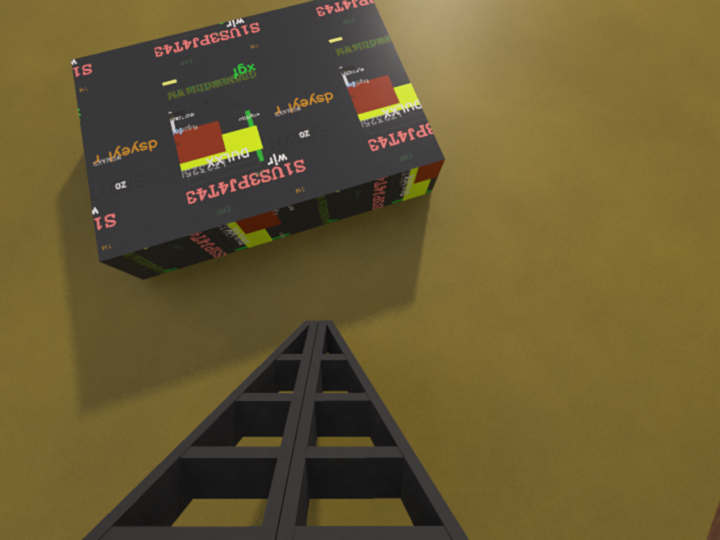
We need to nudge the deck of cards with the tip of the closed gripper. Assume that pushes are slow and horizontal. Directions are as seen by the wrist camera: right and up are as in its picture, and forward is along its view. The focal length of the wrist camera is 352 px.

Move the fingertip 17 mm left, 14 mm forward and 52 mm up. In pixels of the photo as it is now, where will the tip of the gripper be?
[266, 150]

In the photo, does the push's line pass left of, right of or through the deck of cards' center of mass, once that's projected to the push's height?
Through it

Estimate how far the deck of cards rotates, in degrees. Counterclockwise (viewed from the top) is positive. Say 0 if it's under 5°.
0
